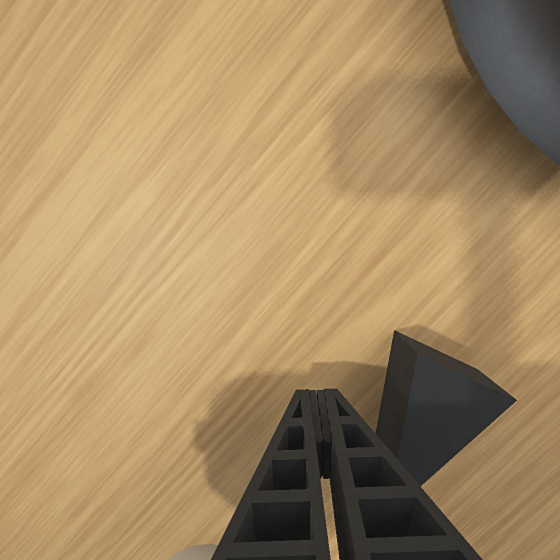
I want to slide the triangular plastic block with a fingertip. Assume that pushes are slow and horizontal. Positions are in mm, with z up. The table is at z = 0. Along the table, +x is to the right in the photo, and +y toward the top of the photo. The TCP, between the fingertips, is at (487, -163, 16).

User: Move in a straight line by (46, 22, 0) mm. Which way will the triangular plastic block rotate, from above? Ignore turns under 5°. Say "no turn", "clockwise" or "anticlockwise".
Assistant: clockwise

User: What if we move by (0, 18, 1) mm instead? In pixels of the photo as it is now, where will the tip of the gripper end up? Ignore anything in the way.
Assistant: (317, 355)
